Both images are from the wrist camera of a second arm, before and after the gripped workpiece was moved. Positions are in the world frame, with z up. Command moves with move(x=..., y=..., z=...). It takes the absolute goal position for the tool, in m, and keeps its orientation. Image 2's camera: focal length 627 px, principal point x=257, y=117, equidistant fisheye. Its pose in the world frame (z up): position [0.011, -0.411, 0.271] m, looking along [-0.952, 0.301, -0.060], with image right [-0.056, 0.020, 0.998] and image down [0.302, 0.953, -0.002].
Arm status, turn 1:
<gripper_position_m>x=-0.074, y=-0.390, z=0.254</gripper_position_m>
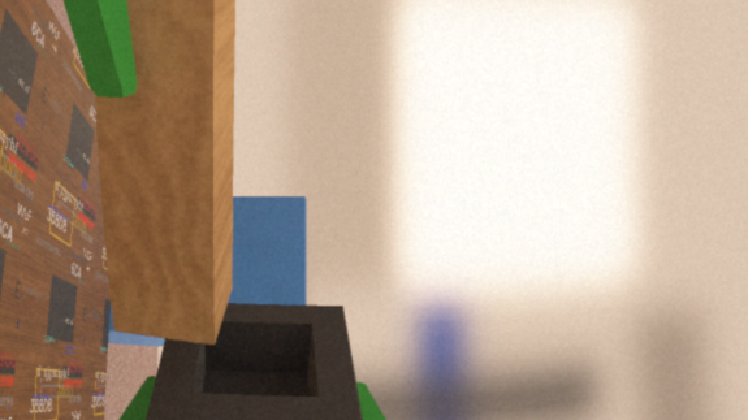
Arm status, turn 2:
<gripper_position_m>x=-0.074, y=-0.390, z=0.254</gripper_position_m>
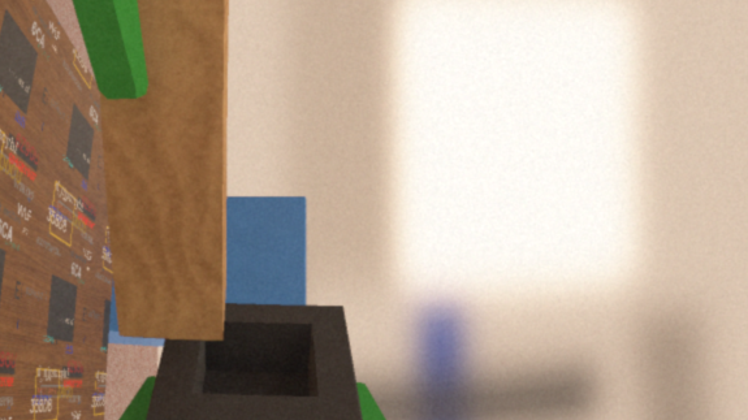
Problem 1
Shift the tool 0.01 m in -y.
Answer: move(x=-0.074, y=-0.400, z=0.254)
